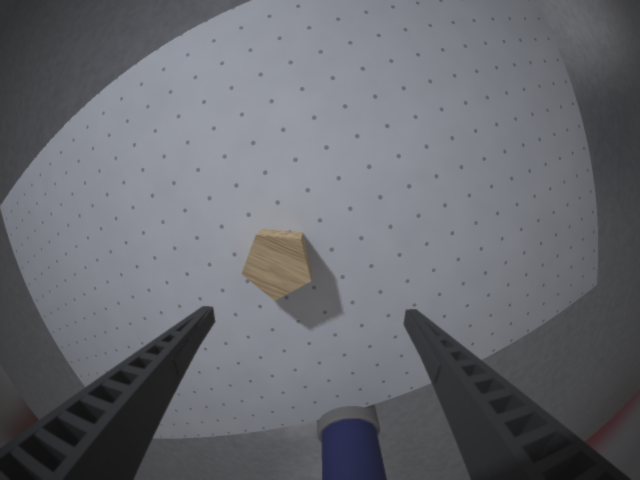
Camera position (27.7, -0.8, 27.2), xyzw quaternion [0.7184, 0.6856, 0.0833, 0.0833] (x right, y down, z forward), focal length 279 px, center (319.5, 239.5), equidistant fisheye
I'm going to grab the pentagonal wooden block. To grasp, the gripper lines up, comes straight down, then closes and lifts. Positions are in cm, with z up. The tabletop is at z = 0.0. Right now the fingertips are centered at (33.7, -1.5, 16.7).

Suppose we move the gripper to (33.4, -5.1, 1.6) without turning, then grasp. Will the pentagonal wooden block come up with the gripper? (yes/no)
yes
